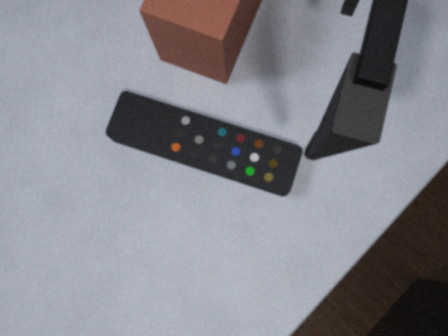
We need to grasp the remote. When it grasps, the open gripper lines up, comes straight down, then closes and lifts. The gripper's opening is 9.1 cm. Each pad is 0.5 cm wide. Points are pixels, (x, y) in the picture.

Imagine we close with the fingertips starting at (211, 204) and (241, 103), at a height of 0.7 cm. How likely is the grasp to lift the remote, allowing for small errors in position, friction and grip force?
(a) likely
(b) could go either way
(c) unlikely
a
